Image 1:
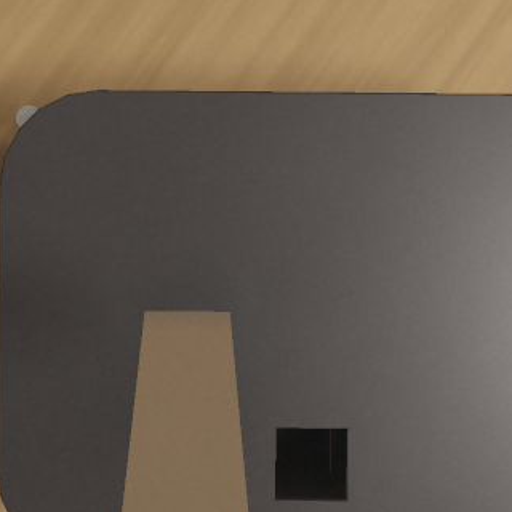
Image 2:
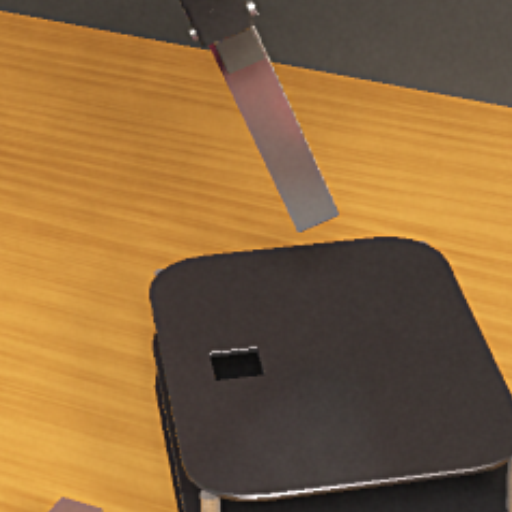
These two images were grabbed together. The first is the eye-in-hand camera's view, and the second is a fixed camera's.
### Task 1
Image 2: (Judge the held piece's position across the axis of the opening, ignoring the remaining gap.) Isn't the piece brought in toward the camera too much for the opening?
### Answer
No

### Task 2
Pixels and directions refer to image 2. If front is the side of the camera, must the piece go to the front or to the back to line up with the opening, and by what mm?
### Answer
To the front, 28 mm.

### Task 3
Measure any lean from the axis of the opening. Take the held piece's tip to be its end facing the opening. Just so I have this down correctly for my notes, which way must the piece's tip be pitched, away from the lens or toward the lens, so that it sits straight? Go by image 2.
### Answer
Toward

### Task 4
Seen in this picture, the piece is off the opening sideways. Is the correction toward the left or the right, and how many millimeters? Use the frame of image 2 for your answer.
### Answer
Toward the left, 24 mm

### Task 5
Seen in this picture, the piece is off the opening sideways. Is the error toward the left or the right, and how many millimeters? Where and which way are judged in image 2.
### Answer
Toward the right, 24 mm

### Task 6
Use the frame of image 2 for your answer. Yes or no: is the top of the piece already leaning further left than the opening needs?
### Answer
yes
